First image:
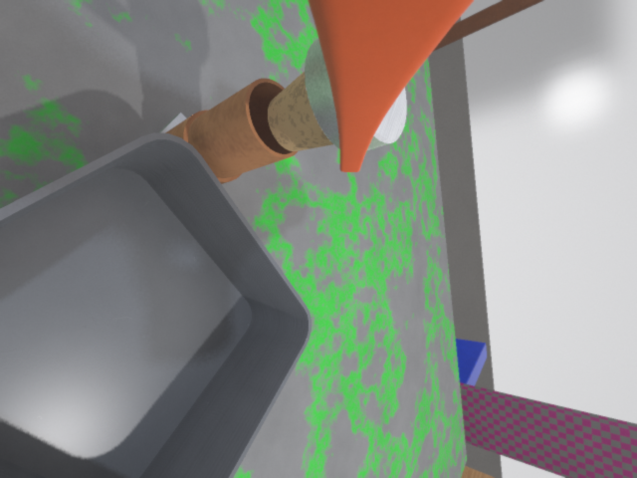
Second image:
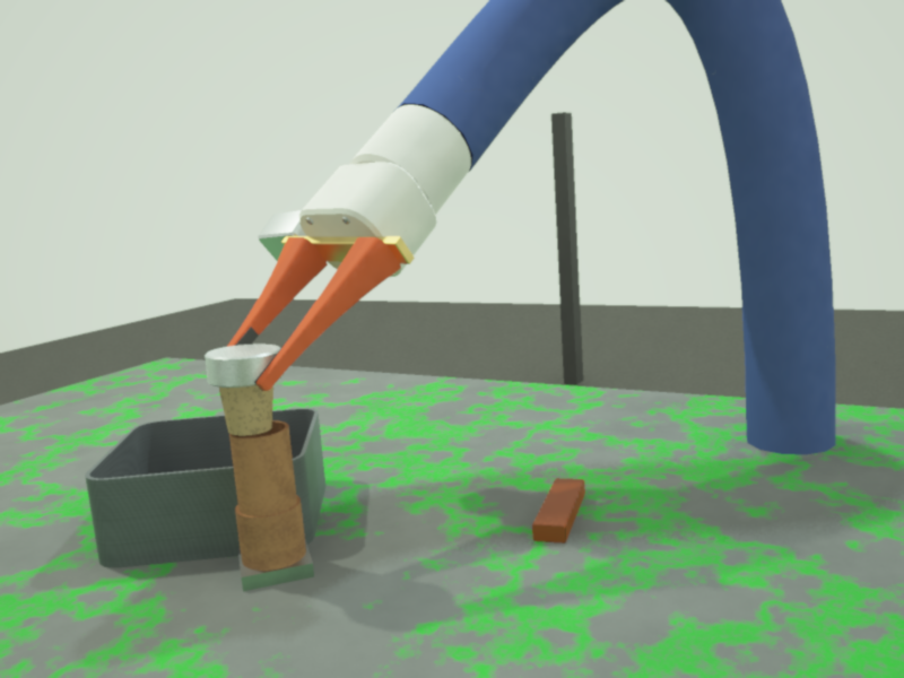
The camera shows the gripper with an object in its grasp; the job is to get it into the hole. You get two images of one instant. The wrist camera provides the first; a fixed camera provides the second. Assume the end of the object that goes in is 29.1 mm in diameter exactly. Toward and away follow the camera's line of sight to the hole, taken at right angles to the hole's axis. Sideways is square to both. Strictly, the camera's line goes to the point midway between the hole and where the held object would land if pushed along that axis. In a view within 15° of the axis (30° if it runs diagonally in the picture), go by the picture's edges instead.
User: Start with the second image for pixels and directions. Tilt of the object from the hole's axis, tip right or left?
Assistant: Left
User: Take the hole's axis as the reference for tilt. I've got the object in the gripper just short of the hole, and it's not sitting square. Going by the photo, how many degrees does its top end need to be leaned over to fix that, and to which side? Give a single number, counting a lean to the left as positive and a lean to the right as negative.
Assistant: 2°
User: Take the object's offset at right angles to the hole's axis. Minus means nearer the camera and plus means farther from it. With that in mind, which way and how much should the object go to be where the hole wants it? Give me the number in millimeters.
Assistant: +2.5 mm
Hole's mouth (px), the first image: [277, 119]
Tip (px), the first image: [289, 124]
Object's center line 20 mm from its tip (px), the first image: [324, 107]
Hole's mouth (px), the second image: [259, 429]
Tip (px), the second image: [250, 429]
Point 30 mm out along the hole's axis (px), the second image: [252, 377]
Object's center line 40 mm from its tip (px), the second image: [244, 359]
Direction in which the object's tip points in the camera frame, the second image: [0.04, 0.99, 0.16]
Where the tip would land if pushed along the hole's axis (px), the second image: [250, 432]
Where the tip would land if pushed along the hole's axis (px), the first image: [286, 125]
